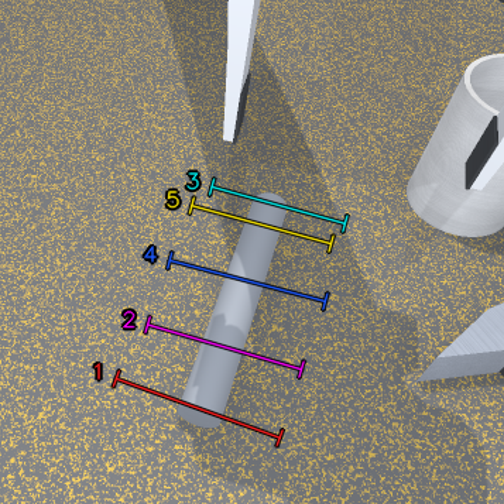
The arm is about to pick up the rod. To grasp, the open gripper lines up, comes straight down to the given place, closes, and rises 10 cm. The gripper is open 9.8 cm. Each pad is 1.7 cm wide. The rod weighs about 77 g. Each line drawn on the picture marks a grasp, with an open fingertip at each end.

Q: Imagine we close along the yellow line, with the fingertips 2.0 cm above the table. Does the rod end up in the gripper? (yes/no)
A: no
